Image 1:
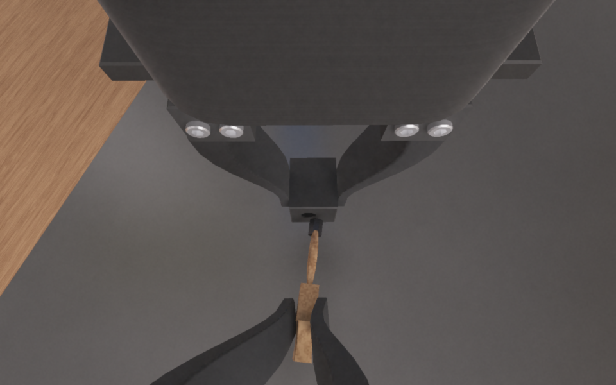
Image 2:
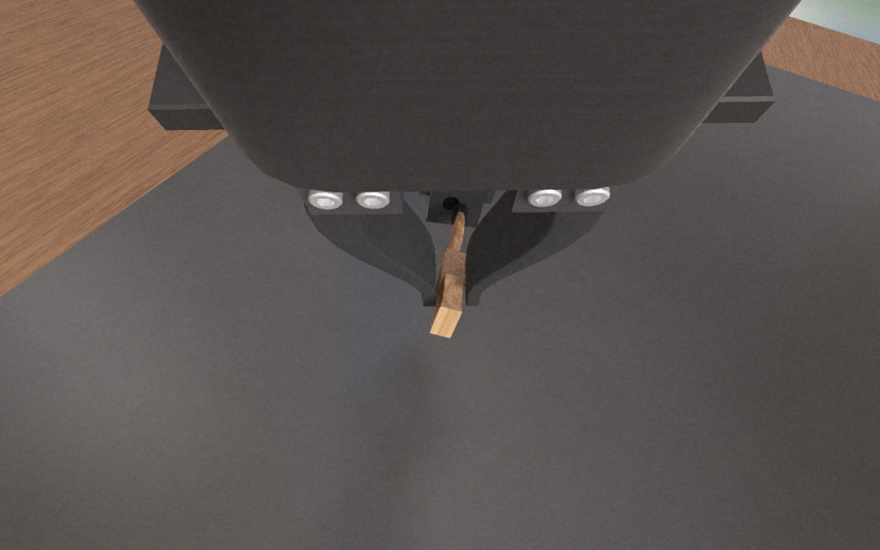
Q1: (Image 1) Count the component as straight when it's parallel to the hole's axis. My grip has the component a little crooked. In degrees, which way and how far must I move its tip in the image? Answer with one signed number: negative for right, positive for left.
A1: 7°

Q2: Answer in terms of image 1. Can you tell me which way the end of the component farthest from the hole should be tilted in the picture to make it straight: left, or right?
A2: Right

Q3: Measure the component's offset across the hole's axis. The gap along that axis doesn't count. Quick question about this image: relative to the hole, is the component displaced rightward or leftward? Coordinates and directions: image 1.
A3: It's displaced rightward.

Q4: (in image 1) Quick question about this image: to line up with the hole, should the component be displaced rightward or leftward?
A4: It should be displaced leftward.

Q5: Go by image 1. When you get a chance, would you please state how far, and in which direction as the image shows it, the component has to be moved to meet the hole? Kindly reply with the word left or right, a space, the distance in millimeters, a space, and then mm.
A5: left 4.1 mm
